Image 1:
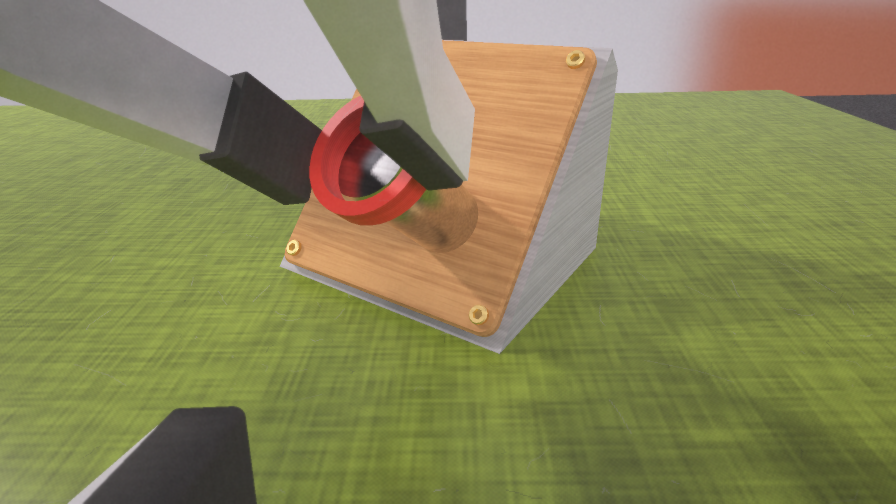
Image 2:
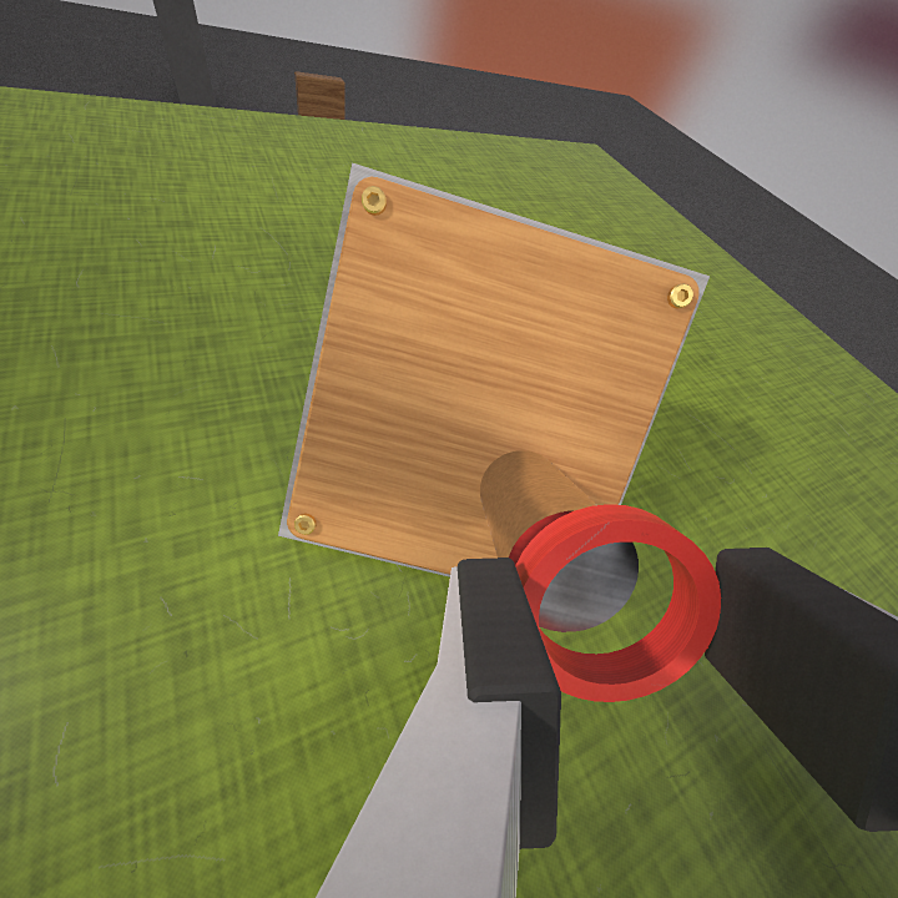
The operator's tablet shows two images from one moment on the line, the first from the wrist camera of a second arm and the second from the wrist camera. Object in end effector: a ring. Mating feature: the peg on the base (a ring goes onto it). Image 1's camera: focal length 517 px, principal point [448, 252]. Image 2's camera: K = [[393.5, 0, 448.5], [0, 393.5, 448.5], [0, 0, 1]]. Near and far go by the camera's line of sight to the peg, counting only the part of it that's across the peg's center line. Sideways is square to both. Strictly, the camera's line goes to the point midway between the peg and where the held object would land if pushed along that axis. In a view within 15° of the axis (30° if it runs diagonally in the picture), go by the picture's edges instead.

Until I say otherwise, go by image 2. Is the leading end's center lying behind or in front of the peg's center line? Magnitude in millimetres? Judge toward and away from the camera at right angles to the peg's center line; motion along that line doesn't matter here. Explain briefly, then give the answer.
Image 2: leading end at [601, 591], peg at [572, 573]
Image 1: leading end at [380, 164], peg at [366, 154]
Let g be the gap along the axis, d the offset away from image 2's camera, and s the offset to the right in image 2
s ≈ 2.4 mm
In image 2 it looks 4.6 mm out along the axis: 0.57 g + 0.82 d - 0.02 s = 4.6
In image 1 it looks -3.9 mm out along the axis: 0.71 g - 0.66 d - 0.24 s = -3.9
Solving: g = 0.4 mm, d = 5.4 mm
Answer: Behind, 5.4 mm
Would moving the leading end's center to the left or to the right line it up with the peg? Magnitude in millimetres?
Left, 2.4 mm
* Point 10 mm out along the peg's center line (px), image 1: [341, 133]
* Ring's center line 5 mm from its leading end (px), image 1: [368, 154]
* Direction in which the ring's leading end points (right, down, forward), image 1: [0.43, 0.30, 0.85]
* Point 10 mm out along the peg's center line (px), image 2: [595, 610]
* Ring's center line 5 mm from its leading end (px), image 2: [614, 609]
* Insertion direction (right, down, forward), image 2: [-0.02, -0.22, 0.98]
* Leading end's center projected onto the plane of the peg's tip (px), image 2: [600, 589]
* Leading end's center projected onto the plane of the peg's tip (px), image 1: [381, 164]
